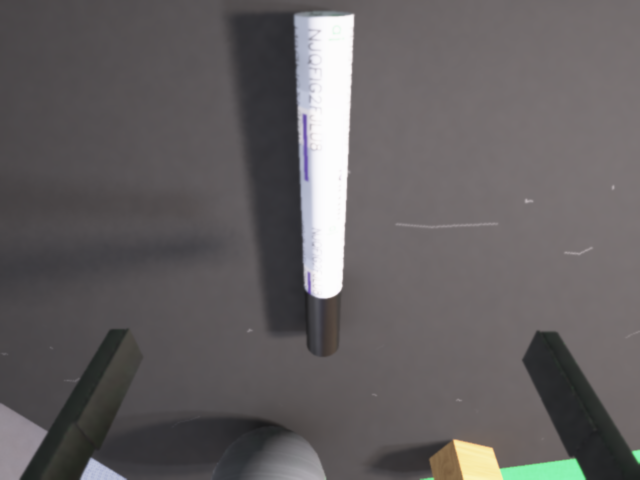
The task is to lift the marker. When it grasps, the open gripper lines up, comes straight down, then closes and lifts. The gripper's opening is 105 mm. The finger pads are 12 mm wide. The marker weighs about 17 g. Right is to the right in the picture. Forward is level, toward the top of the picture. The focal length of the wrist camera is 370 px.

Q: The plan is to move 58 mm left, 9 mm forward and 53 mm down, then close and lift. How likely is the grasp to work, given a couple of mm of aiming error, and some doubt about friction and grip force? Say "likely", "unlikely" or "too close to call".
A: unlikely
